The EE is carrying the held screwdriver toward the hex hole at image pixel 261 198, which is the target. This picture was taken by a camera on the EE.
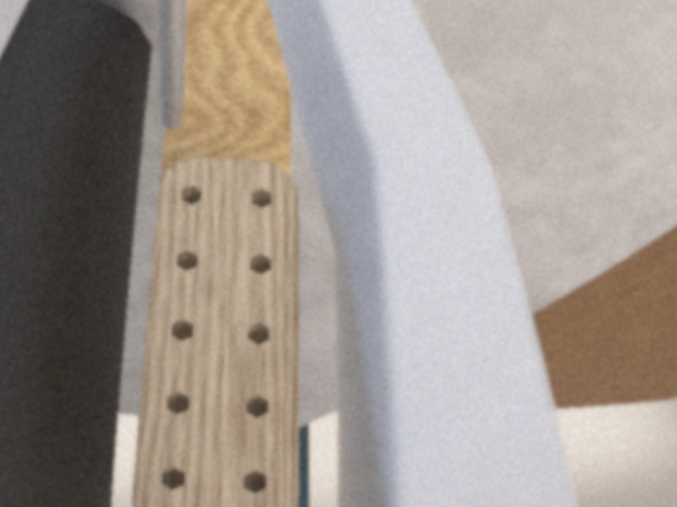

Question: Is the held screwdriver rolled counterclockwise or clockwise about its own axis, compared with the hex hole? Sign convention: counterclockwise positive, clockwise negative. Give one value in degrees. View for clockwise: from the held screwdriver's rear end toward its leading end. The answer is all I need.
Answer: 0

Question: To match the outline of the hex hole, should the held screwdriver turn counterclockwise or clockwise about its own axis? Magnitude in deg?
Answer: 0 deg

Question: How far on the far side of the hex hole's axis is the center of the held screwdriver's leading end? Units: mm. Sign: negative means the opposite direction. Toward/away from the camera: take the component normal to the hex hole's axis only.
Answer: 8.7

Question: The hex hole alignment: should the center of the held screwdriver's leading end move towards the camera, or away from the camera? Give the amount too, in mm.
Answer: 8.7 mm towards

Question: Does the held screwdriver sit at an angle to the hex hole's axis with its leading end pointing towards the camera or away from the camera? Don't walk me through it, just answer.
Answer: Away

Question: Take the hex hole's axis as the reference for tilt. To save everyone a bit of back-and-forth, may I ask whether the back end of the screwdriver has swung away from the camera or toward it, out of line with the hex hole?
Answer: Toward

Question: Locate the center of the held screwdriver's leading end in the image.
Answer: (172,121)

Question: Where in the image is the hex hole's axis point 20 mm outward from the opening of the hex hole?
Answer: (269,163)

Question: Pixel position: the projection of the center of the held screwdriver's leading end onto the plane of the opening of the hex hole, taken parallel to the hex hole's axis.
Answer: (172,159)
